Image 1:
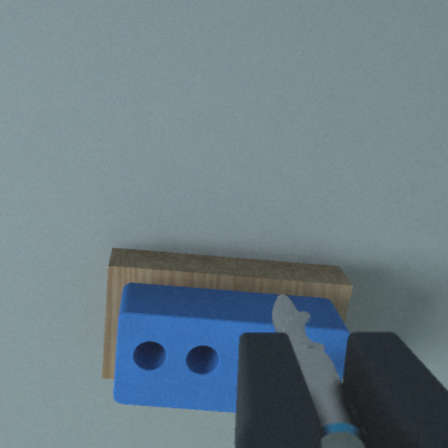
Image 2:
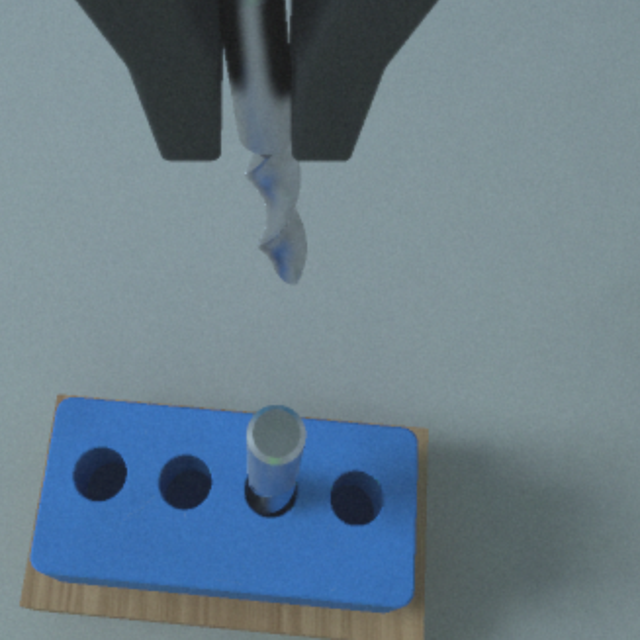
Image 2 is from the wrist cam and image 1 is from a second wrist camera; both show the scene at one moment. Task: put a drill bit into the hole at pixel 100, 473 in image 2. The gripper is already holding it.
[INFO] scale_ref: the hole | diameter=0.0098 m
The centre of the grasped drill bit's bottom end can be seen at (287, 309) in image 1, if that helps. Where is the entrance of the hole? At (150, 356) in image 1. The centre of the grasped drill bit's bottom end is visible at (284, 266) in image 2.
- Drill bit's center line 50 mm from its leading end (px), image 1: (318, 394)
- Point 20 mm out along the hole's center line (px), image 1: (148, 392)
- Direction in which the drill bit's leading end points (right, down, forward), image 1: [0.10, -0.23, 0.97]
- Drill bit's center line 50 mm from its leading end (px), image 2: (261, 82)
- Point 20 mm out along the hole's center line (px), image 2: (84, 454)
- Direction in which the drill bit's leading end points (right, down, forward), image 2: [0.07, 0.58, 0.81]
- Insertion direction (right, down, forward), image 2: [-0.02, 0.44, 0.90]
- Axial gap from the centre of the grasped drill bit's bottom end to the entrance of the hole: 30.9 mm
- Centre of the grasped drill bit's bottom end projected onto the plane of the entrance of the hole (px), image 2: (280, 319)
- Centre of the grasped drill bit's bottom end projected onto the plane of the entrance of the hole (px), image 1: (268, 263)

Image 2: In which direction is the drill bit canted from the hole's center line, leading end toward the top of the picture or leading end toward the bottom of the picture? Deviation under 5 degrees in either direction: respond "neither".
Down

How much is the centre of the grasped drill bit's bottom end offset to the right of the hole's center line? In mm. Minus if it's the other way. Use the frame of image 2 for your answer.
+33.6

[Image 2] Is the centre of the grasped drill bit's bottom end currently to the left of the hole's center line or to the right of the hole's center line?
Right

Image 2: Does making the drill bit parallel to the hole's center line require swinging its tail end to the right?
Yes

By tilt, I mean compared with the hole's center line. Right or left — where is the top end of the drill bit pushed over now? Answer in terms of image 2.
It is pushed over to the left.

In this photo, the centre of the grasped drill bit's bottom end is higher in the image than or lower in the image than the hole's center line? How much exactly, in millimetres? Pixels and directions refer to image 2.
Higher, 29.8 mm

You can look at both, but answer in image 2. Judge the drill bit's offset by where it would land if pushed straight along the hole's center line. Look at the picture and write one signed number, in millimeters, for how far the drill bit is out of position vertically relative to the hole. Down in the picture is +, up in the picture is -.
-29.8 mm

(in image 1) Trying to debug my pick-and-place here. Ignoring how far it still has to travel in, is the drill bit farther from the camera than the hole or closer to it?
Closer

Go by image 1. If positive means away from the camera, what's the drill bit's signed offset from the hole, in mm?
-24.3 mm
